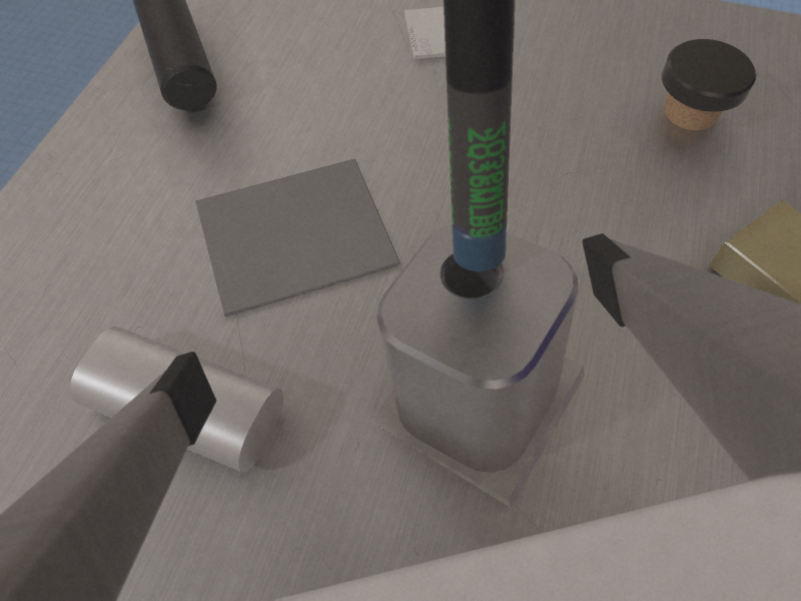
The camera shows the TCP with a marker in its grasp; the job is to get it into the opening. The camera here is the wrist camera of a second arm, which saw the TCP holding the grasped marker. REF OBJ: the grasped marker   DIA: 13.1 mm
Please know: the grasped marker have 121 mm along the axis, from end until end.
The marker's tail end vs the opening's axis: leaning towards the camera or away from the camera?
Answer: away
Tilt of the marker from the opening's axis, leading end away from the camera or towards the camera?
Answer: towards
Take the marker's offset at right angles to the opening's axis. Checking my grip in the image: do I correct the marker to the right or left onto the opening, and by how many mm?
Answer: Left, 1.9 mm
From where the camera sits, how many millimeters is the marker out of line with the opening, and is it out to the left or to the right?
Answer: 1.9 mm, to the right
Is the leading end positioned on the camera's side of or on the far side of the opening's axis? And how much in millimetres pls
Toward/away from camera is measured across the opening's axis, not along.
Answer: 3.4 mm to the far side
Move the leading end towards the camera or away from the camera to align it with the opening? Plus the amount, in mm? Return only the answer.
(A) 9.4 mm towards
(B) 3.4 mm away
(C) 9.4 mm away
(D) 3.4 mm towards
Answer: D
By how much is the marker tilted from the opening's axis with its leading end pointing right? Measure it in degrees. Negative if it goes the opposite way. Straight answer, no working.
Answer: 0.0
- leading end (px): (479, 256)
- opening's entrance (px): (471, 273)
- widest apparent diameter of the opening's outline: 55 px
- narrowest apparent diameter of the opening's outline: 44 px
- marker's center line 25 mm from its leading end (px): (479, 174)
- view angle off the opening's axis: 37.2 degrees
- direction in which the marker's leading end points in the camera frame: [0.08, 0.68, 0.72]
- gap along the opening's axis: 2.6 mm
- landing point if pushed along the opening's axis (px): (479, 262)
